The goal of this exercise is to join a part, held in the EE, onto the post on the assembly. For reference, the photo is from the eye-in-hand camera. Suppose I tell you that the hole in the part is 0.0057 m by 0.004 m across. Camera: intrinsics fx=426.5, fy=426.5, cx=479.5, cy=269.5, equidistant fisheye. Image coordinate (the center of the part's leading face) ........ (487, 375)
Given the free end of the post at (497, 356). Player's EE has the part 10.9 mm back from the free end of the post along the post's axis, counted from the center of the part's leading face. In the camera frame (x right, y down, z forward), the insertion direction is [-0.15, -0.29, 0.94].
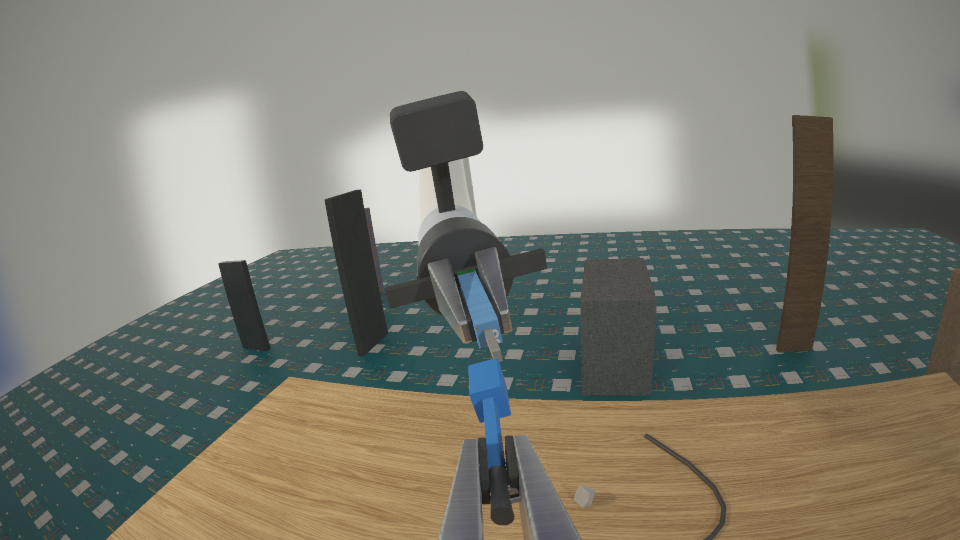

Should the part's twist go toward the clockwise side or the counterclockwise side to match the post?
clockwise
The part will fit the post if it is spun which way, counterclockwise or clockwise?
clockwise
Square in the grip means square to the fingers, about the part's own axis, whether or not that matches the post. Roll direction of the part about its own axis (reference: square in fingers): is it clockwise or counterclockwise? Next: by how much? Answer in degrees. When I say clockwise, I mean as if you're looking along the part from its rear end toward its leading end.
counterclockwise, 13°
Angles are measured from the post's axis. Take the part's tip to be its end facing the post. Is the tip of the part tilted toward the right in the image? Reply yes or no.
yes
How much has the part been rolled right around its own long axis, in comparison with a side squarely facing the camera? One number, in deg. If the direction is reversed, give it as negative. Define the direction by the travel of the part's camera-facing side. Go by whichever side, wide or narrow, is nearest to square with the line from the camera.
-11
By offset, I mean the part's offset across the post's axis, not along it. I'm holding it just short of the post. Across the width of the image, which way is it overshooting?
To the left.
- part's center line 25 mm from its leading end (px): (491, 415)
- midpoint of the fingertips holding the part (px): (495, 449)
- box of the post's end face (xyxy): [492, 350, 502, 363]
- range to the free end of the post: 17.5 cm
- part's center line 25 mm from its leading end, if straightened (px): (499, 413)
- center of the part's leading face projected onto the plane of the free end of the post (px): (483, 361)
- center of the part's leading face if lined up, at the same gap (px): (502, 370)
